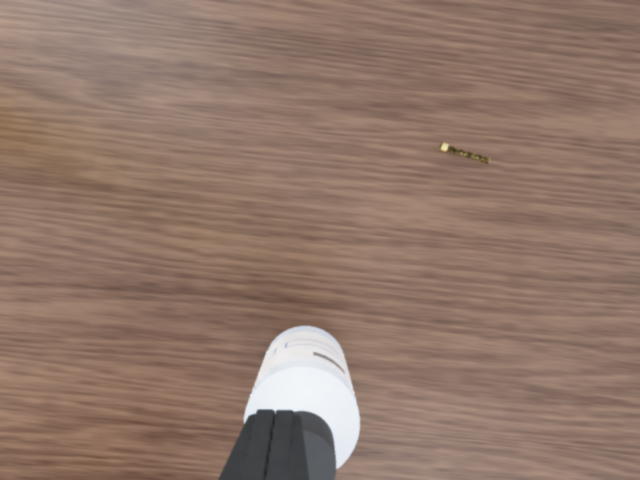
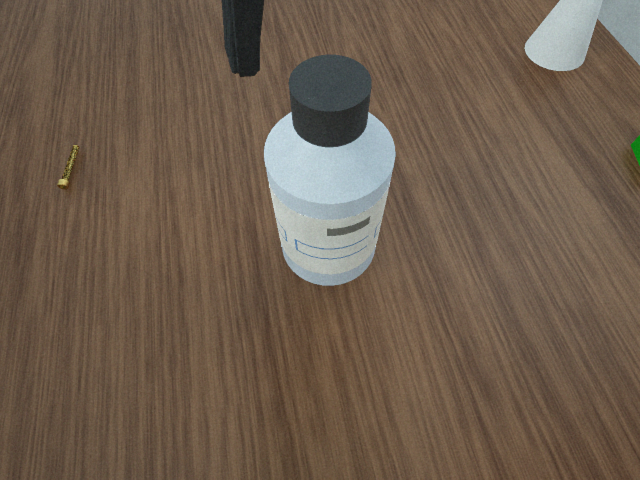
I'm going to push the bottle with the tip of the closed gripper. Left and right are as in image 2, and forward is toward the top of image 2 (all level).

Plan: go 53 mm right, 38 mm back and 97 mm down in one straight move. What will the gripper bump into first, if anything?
Nothing
